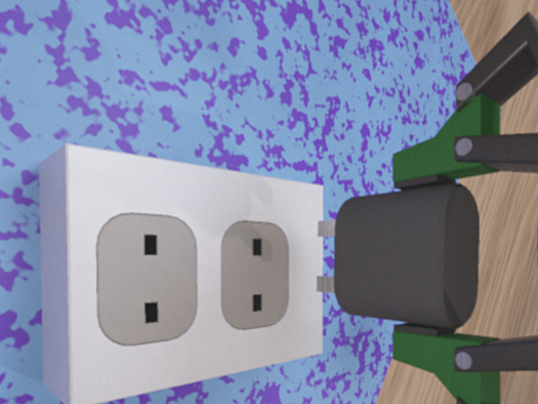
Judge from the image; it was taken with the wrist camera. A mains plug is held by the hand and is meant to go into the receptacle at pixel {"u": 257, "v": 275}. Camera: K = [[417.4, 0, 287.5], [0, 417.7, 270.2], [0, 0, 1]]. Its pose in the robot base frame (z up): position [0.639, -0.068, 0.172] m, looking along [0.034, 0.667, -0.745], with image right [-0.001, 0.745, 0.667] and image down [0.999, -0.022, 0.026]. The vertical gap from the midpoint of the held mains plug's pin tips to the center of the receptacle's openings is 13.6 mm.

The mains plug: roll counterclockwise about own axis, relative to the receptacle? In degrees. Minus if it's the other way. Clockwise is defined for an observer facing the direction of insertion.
-1
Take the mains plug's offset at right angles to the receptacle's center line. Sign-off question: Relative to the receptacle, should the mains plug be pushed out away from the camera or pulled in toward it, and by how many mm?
In toward the camera, 21 mm
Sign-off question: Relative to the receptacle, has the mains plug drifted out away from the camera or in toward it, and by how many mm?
Out away from the camera, 21 mm
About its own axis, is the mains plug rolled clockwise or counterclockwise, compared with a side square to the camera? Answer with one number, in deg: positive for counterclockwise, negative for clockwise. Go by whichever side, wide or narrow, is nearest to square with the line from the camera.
-1
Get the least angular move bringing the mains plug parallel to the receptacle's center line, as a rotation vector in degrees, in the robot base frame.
[0, 0, 0]
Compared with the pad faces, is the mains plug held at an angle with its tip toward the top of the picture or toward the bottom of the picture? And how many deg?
1 degree up
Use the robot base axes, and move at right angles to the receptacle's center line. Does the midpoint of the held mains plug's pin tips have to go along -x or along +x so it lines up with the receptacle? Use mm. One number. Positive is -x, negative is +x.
-7
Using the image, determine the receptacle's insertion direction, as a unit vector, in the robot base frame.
[0.00, 0.00, -1.00]
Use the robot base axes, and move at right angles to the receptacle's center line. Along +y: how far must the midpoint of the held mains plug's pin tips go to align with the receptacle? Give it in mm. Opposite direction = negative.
-21
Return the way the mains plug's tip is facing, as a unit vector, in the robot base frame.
[0.00, 0.00, -1.00]
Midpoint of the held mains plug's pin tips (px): (319, 256)
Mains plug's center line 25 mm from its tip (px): (369, 256)
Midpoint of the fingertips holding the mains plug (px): (404, 256)
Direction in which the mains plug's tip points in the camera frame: [-0.67, -0.03, 0.74]
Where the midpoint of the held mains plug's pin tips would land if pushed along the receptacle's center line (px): (296, 256)
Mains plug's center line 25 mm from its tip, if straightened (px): (369, 256)
